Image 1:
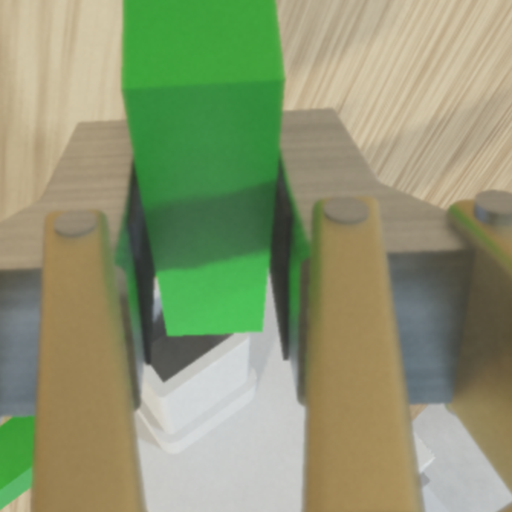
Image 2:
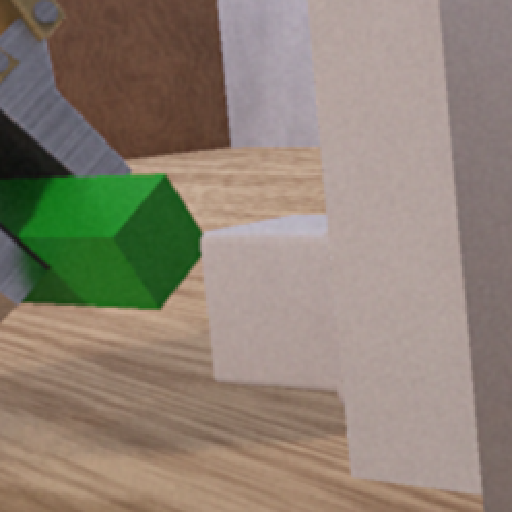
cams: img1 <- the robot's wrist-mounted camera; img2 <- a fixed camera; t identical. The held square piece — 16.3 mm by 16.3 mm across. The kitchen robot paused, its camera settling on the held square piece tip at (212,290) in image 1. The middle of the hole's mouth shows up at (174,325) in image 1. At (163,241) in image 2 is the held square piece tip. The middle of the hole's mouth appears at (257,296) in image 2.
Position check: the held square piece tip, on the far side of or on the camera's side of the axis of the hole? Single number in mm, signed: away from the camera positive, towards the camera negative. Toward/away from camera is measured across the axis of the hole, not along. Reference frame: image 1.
-4.5
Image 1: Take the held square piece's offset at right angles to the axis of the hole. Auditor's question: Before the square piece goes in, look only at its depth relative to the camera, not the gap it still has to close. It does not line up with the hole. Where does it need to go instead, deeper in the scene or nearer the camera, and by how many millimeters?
Deeper in the scene, 4.5 mm
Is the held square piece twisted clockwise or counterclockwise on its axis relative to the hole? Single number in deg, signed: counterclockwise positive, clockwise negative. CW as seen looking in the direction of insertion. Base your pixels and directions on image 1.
-34
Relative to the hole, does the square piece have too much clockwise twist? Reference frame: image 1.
Yes.
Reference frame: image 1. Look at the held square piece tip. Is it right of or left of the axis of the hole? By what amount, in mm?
8.1 mm right
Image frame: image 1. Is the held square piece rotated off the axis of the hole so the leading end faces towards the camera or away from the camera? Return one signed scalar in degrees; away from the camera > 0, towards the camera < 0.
0
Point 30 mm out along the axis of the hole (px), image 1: (163,260)
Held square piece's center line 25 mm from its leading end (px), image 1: (209,220)
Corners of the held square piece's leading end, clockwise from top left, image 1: (166,251), (255,247), (262,332), (167,335)
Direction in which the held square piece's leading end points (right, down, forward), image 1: [0.09, 0.53, 0.85]
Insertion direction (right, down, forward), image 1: [0.09, 0.53, 0.85]
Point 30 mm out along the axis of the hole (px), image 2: (128,291)
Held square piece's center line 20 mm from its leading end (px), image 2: (85,241)
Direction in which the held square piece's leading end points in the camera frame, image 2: [0.71, -0.03, -0.70]
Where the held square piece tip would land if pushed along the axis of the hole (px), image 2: (273,242)
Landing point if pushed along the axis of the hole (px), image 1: (215,341)
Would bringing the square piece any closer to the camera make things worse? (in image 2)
No
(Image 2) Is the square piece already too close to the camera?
No
